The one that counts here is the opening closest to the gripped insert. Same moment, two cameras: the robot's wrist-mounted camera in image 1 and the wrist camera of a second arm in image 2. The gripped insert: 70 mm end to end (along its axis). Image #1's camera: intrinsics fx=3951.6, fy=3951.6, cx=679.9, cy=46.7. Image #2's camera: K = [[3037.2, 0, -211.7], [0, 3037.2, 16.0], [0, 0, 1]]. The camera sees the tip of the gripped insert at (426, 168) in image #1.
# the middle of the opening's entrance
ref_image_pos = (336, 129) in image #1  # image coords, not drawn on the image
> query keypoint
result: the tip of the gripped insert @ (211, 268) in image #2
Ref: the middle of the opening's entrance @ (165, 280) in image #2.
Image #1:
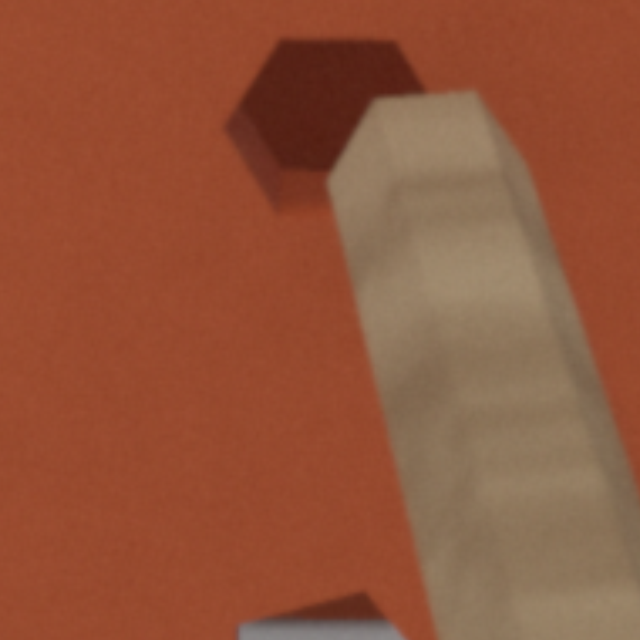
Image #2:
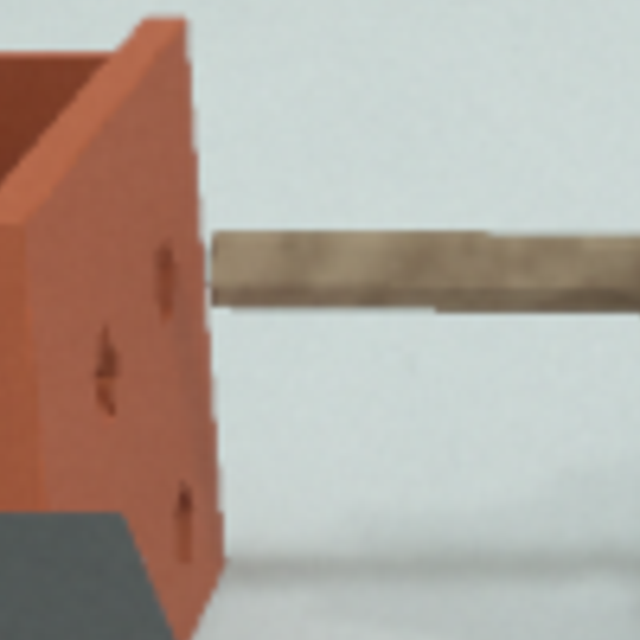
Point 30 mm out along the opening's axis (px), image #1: (327, 440)
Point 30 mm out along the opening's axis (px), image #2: (434, 284)
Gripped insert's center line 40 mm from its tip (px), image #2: (574, 273)
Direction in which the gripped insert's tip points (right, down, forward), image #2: [-0.98, 0.00, 0.21]
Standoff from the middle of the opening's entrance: 4 mm
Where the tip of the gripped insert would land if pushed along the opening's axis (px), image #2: (173, 268)
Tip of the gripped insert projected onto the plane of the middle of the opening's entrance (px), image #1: (425, 129)
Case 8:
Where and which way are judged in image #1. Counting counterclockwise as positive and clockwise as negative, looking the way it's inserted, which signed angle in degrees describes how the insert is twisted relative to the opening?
3°
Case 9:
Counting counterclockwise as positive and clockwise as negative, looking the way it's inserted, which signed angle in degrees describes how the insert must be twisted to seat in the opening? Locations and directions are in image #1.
-3°
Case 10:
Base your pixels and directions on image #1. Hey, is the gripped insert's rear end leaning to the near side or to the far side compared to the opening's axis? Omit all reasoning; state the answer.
Far side
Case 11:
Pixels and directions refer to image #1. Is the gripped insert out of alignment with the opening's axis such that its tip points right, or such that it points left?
Left
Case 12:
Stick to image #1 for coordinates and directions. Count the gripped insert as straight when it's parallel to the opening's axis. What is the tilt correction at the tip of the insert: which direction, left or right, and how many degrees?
Right, 7°
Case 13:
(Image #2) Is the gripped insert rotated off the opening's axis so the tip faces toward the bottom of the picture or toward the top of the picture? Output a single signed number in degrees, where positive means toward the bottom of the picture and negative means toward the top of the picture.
0
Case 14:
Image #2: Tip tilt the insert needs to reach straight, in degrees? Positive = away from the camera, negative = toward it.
+8°
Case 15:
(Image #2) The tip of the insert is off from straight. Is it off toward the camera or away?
toward
